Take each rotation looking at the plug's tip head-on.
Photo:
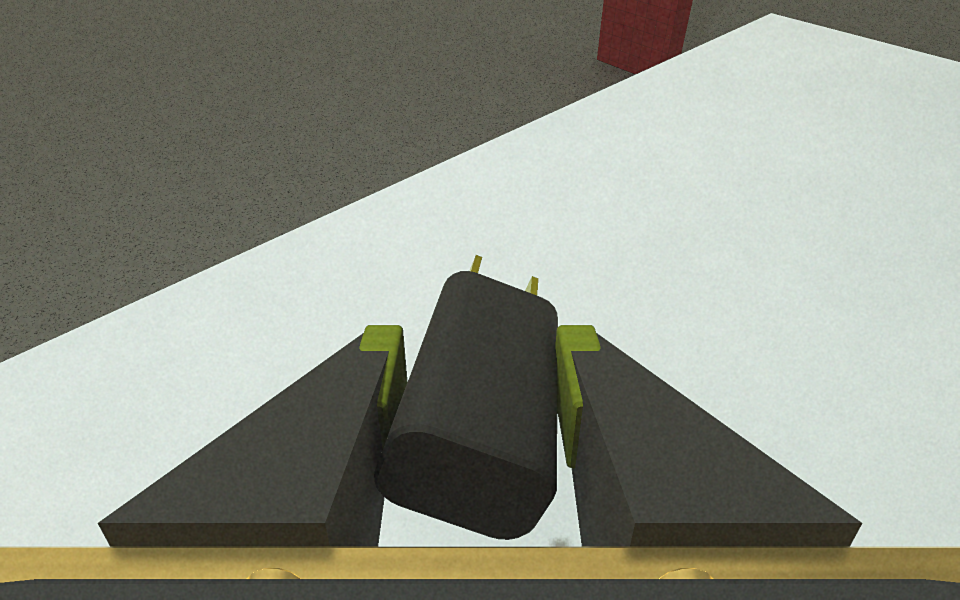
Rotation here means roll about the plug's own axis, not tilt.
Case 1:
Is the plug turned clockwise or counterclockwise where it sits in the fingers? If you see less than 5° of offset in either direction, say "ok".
counterclockwise
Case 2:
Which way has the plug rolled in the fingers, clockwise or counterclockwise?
counterclockwise
